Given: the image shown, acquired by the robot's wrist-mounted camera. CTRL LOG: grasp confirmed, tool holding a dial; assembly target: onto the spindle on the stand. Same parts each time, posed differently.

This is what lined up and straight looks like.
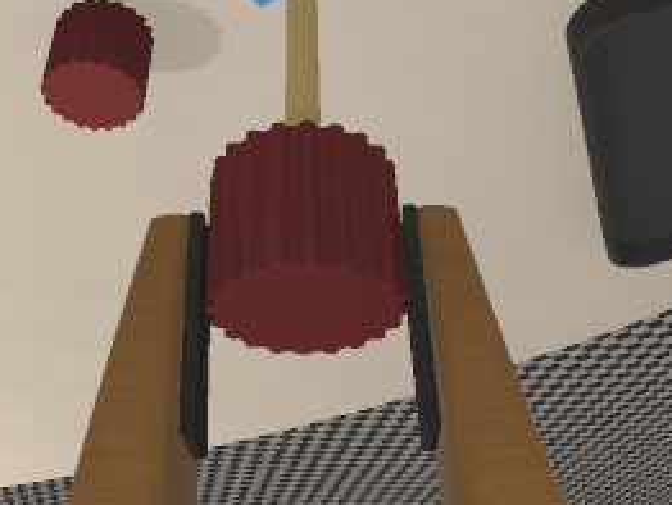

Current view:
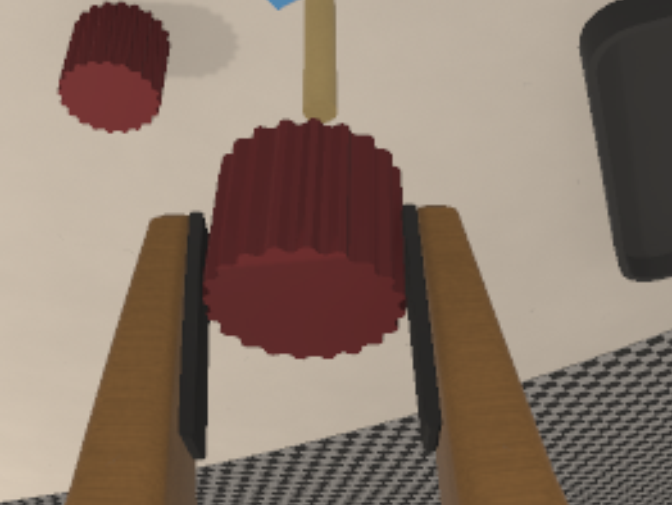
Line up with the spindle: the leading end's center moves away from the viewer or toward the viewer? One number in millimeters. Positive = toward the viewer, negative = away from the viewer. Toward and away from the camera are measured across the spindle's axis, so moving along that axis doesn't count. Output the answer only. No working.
0.9
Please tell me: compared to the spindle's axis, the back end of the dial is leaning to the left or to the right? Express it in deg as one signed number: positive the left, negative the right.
2.7
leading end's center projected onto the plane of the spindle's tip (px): (310, 115)

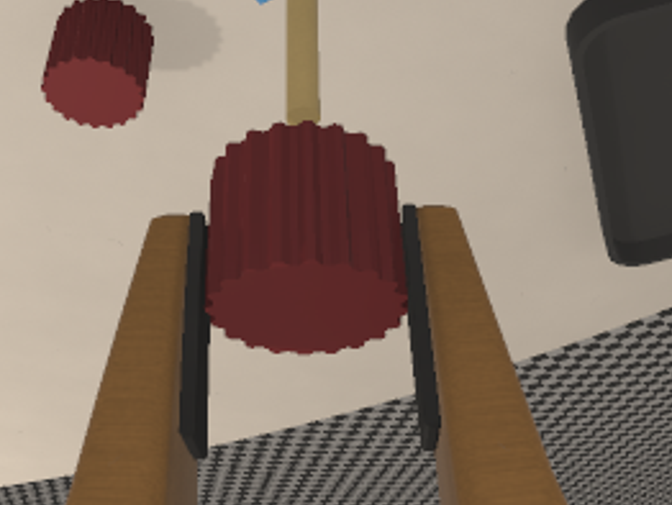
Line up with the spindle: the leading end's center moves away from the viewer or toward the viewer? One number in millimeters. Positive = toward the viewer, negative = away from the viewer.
0.1
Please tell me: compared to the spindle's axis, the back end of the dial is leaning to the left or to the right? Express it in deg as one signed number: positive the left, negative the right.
0.0
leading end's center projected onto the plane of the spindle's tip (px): (302, 118)

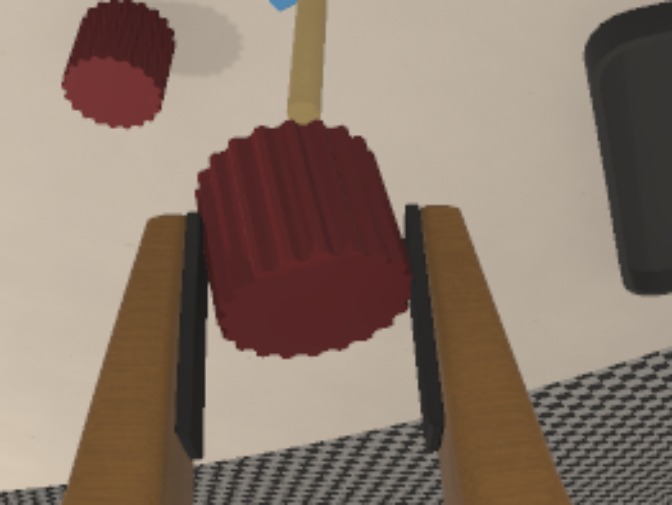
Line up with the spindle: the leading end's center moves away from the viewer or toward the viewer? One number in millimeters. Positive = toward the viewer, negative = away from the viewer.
-0.3
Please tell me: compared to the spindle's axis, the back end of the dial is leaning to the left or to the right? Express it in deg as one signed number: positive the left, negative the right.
-14.2
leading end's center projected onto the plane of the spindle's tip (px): (292, 111)

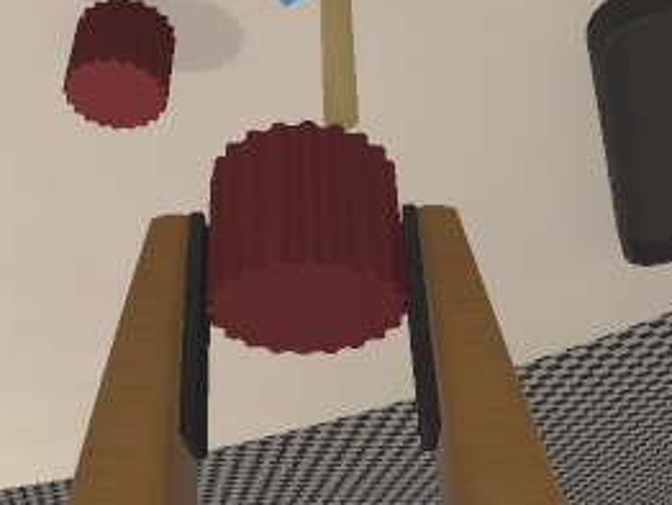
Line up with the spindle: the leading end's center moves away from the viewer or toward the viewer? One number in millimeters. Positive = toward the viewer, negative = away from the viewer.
-0.1
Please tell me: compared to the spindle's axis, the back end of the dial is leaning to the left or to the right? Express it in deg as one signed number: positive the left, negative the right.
0.0
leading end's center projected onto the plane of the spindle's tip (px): (302, 120)

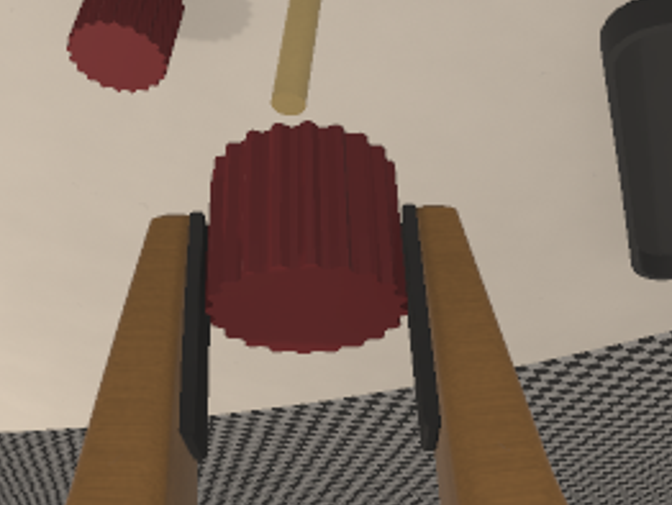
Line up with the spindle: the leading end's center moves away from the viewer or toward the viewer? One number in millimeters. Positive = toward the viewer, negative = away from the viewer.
1.3
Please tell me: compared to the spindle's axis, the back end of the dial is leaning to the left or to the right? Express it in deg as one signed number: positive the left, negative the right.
-6.6
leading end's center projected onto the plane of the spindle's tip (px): (312, 114)

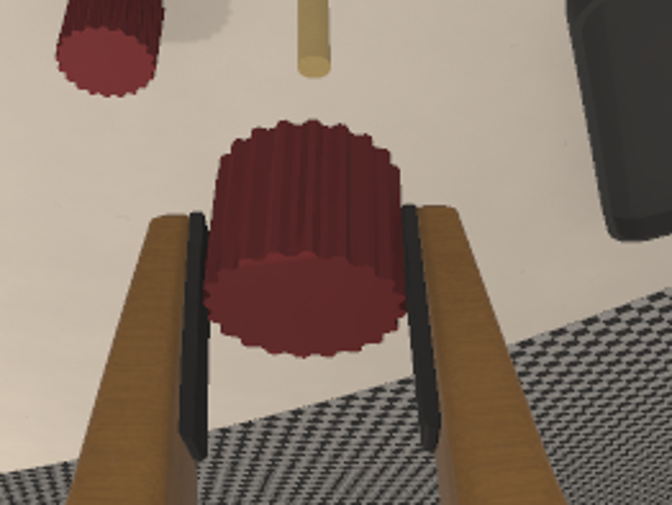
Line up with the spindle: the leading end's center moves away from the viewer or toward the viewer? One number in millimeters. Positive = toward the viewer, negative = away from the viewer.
1.2
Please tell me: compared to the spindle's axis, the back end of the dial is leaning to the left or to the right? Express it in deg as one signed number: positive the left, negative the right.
3.0
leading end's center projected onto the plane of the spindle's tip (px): (306, 72)

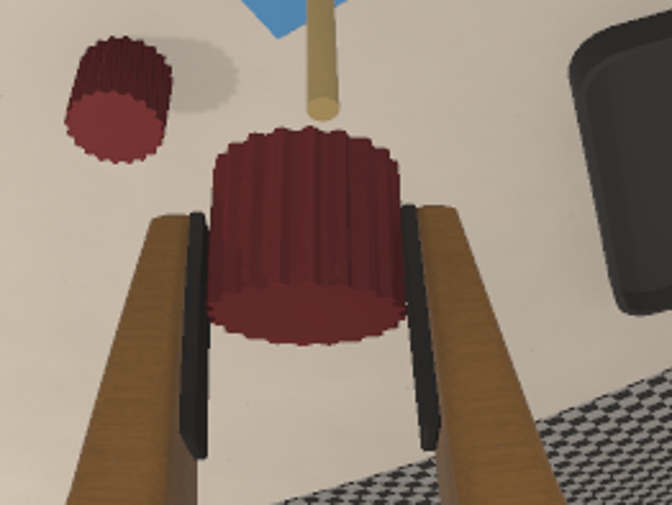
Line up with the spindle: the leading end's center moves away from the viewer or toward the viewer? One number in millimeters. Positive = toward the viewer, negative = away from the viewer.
-5.2
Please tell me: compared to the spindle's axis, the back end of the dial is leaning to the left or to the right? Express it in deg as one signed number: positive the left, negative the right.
1.6
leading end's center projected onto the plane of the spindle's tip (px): (305, 85)
